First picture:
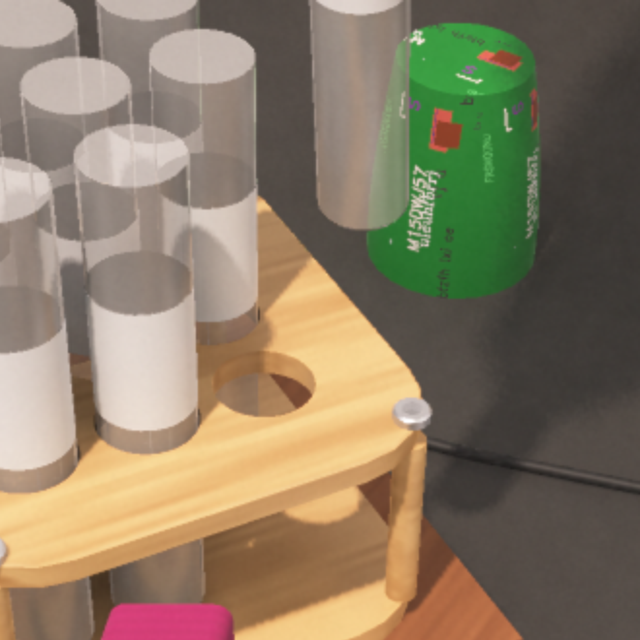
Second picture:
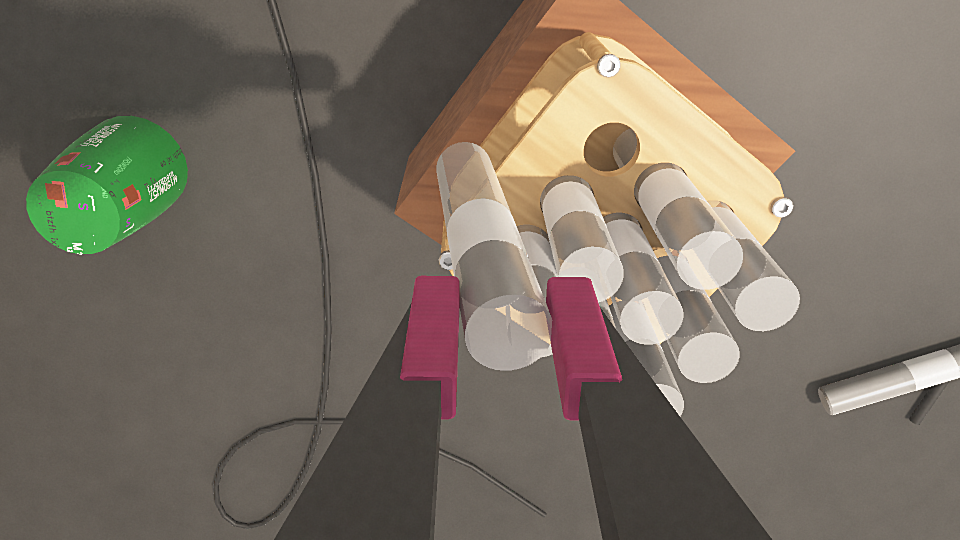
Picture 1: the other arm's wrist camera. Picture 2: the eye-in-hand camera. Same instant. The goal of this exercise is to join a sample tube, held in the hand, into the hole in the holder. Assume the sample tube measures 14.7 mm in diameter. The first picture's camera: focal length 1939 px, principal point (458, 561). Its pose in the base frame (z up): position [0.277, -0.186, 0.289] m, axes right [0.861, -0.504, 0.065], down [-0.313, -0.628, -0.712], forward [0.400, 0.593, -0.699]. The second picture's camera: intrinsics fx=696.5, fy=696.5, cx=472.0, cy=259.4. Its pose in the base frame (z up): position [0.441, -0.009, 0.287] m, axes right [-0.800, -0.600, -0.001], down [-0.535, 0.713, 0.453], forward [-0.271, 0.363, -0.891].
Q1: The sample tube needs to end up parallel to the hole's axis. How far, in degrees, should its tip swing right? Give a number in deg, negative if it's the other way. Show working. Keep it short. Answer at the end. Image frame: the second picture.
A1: Tip at (463, 167)
50 mm back along its center line: (486, 249)
If it were straight, that would be at (460, 250)
The difference has a component of 24.5 px right
At about 4.91 px/mm, that's 24.5 / 4.91 = 5.0 mm
Its tail end leans asin(5.0 / 50) = 6° that way, so its tip points left
=> 6
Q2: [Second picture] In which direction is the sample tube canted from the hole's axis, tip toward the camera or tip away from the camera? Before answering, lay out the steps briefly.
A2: If it were straight, the sample tube would be seen about 19° from end-on
It's seen about 20° from end-on
Its tail end leans 20 - 19 = 1° away from the camera, so its tip points toward the camera
=> Toward
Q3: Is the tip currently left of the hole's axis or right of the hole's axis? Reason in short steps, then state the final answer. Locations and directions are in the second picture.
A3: Tip at (463, 167), hole at (611, 150)
Gap along the axis ≈ 6.8 mm
Pushed straight in, it lands at (463, 159)
Its miss has a component of 145.4 px left
Scale that way ≈ 3.68 px/mm
Offset = 145.4 / 3.68 = 39.5 mm
=> Left
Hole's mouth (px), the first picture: (263, 383)
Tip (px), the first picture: (363, 204)
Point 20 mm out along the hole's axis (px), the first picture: (263, 274)
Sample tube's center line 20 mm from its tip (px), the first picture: (361, 101)
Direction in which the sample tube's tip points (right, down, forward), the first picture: [-0.02, 0.64, 0.77]
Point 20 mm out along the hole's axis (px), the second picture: (626, 175)
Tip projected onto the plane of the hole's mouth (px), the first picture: (361, 239)
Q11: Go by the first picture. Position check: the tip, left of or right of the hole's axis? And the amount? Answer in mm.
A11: 14.9 mm right
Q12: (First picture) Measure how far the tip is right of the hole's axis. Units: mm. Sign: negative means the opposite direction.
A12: 14.9
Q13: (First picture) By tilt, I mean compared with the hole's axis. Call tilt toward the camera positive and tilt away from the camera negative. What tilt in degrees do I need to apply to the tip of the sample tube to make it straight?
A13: +5°
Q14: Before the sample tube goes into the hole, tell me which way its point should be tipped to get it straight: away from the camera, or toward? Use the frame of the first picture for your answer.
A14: Toward
